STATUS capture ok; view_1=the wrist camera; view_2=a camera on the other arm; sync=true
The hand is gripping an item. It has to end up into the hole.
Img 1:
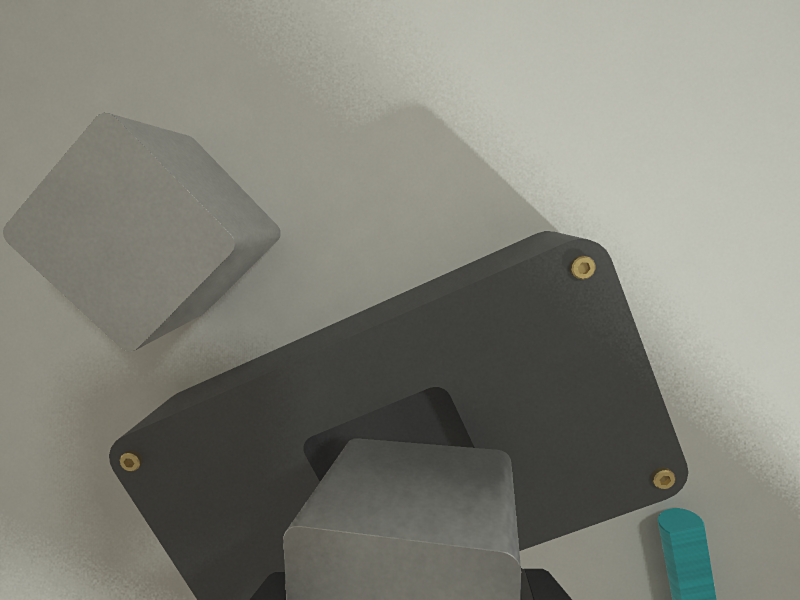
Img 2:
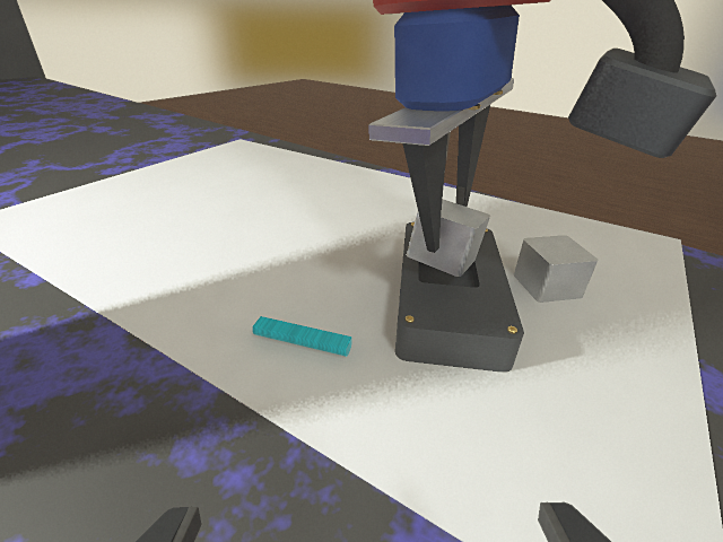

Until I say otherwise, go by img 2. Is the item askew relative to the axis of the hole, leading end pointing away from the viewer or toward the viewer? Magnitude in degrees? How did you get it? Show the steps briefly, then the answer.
Leading end at (441, 257)
20 mm back along its center line: (451, 224)
If it were straight, that would be at (446, 225)
The difference has a component of 2.1 px away from the viewer
At about 0.83 px/mm, that's 2.1 / 0.83 = 2.5 mm
Its rear end leans asin(2.5 / 20) = 7° that way, so its leading end points toward the viewer
Answer: Toward, 7°
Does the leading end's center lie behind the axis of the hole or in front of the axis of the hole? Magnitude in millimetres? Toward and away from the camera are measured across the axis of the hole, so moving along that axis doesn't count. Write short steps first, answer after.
Img 2: leading end at (441, 257), hole at (447, 268)
Img 1: leading end at (425, 521), hole at (403, 479)
Let g be the gap along the axis, d the offset away from img 2's camera, and s the offset to the right in img 2
s ≈ -4.3 mm
In img 2 it looks 5.5 mm out along the axis: 0.85 g + 0.53 d + 0.01 s = 5.5
In img 1 it looks 4.8 mm across the axis (right is positive): -0.94 d - 0.35 s = 4.8
Solving: g = 8.7 mm, d = -3.5 mm
Answer: In front, 3.5 mm
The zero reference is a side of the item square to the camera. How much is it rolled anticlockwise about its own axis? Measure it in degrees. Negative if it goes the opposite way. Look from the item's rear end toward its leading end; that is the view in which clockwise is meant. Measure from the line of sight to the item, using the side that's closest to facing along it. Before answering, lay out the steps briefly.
Across its leading end, its midline runs from (416, 247) to (468, 268)
Square to the camera, that would run from (414, 249) to (469, 265)
So it's rolled about 14° clockwise
Answer: -14
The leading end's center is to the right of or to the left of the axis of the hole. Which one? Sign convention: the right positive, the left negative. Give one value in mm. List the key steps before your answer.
Leading end at (441, 257), hole at (447, 268)
Gap along the axis ≈ 8.7 mm
Pushed straight in, it lands at (439, 270)
Its miss has a component of 7.7 px to the left
Scale that way ≈ 1.78 px/mm
Offset = 7.7 / 1.78 = 4.3 mm
Answer: -4.3
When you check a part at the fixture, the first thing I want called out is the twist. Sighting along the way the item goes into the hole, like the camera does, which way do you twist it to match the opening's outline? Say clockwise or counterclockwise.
counterclockwise
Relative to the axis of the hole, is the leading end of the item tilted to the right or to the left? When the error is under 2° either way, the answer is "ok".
Left
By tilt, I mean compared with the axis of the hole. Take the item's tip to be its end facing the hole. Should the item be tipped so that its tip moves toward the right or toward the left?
Its tip should move toward the right.
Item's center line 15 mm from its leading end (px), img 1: (412, 578)
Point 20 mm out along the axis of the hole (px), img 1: (399, 551)
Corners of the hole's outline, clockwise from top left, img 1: (297, 442), (443, 381), (506, 515), (366, 566)
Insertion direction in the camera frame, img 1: [0.04, -0.22, 0.98]
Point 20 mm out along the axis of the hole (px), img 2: (452, 238)
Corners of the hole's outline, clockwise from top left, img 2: (419, 251), (473, 256), (480, 288), (418, 282)
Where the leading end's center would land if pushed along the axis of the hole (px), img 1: (425, 492)
